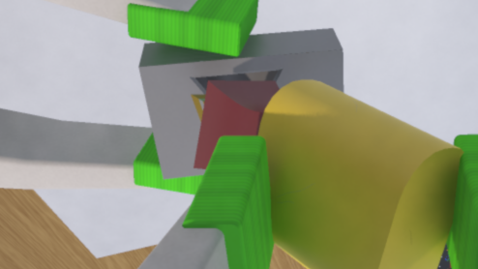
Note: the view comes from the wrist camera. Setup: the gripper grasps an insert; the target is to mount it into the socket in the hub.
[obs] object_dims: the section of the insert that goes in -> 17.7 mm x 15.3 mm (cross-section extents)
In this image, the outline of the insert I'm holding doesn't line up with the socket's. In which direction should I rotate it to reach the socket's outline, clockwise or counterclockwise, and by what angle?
Counterclockwise, 20°.
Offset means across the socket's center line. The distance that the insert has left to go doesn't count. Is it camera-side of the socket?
Yes.
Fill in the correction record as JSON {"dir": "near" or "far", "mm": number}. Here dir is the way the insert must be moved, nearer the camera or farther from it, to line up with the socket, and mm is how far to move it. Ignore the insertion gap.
{"dir": "far", "mm": 1.0}
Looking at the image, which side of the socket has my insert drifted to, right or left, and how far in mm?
Left, 7.7 mm
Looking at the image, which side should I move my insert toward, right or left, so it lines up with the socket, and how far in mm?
Right, 7.7 mm
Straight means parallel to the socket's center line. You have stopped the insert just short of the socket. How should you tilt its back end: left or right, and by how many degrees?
Left, 33°
